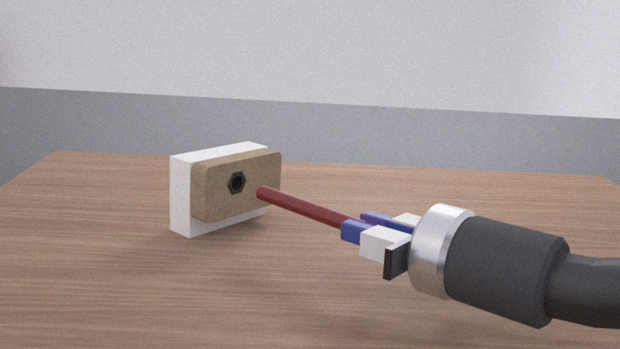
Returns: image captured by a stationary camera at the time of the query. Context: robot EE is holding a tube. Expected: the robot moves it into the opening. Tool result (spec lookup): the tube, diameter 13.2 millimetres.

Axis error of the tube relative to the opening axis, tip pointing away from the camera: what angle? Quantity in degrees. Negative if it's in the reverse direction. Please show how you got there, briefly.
Tip at (261, 192)
50 mm back along its center line: (302, 207)
If it were straight, that would be at (304, 206)
The difference has a component of 1.6 px closer to the camera
At about 0.71 px/mm, that's 1.6 / 0.71 = 2.3 mm
Its back end leans asin(2.3 / 50) = 3° that way, so its tip points farther from the camera
=> 3

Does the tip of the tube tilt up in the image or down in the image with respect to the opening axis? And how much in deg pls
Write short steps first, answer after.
Tip at (261, 192)
50 mm back along its center line: (302, 207)
If it were straight, that would be at (304, 206)
The difference has a component of 1.3 px down in the image
At about 1.2 px/mm, that's 1.3 / 1.2 = 1.1 mm
Its back end leans asin(1.1 / 50) = 1° that way, so its tip points up in the image
=> 1 degree up

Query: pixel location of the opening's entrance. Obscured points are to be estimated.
(237, 183)

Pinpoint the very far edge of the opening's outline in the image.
(242, 184)

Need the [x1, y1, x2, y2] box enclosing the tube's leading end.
[256, 185, 266, 199]

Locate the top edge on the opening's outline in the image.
(239, 176)

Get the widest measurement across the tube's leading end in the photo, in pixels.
15

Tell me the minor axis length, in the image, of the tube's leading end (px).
10

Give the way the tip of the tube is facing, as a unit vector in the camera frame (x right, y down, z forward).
[-0.74, -0.23, 0.64]

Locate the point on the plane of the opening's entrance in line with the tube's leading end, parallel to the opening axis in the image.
(236, 184)

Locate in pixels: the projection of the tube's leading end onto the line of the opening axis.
(262, 191)
